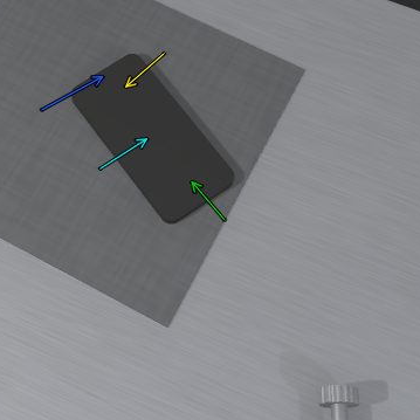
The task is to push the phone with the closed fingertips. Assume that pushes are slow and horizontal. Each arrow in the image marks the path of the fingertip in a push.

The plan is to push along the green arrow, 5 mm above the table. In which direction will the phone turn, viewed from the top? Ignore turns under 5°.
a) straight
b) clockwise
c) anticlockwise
a
